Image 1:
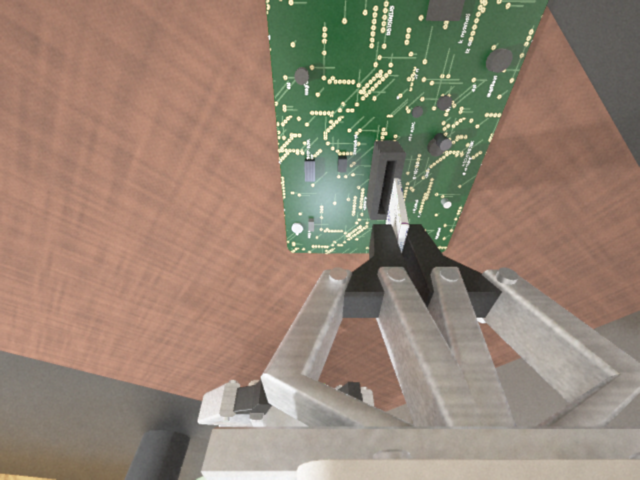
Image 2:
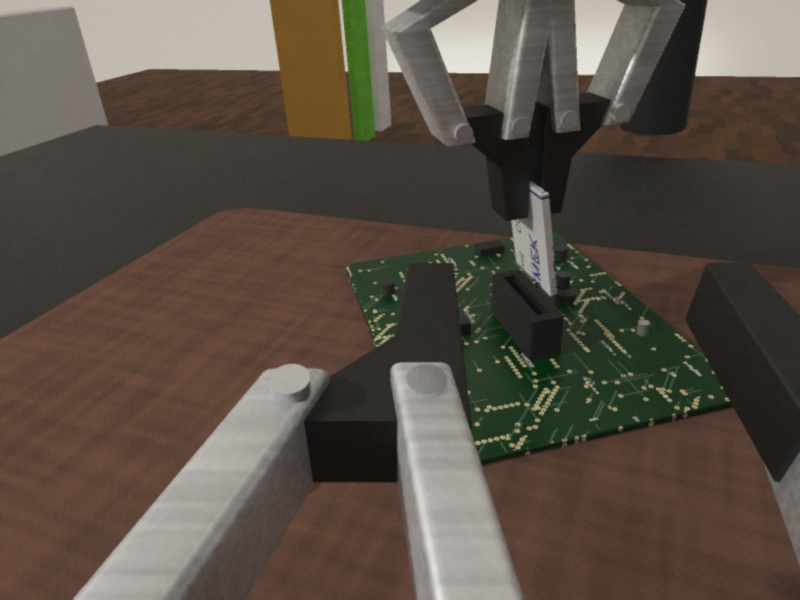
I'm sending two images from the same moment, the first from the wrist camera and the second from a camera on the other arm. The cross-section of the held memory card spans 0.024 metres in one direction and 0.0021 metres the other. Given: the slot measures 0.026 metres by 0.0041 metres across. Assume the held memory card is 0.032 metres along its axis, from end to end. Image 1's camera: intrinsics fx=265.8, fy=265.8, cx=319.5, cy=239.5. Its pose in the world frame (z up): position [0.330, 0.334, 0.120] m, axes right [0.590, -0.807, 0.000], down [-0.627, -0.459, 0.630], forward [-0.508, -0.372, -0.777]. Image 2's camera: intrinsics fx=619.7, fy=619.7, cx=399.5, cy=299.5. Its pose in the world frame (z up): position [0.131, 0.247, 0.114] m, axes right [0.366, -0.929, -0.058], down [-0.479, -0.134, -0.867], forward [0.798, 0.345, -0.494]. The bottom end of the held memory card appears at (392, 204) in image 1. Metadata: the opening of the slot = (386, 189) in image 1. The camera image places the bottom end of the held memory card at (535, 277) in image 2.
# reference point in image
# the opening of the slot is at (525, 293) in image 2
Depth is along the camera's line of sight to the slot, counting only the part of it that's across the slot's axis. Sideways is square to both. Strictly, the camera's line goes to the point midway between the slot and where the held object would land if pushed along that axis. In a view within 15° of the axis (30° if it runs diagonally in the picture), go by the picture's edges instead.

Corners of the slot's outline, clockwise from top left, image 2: (503, 277), (514, 275), (549, 312), (537, 315)
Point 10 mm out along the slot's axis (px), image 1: (391, 201)
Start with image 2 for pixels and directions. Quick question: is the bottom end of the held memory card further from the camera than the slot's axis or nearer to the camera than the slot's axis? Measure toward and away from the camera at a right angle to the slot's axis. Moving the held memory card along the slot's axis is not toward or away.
Nearer
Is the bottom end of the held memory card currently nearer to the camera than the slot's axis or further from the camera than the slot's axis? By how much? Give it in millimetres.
Nearer, 2 mm
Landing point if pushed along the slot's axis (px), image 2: (534, 298)
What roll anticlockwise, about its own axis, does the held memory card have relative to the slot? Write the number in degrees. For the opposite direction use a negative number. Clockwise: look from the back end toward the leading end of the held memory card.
1
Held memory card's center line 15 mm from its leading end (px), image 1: (394, 225)
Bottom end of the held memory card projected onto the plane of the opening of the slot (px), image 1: (388, 196)
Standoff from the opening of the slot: 7 mm
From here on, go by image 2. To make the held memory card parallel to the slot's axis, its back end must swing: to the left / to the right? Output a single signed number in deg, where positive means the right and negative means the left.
8
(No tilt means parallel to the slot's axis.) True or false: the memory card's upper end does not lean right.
true
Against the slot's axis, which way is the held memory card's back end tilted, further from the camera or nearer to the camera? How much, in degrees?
Nearer, 4°
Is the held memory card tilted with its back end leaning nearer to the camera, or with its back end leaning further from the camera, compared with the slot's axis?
Nearer
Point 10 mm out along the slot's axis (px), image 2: (526, 265)
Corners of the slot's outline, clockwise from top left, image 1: (386, 160), (396, 160), (386, 214), (377, 214)
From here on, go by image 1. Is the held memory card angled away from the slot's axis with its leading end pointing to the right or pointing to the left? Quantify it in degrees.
Right, 8°
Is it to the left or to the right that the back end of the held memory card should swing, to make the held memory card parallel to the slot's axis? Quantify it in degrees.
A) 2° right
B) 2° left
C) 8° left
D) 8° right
D
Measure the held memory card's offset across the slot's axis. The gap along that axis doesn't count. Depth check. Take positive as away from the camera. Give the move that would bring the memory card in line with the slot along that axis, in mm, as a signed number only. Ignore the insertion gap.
-4
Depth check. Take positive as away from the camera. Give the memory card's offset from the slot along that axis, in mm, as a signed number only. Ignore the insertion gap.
+4
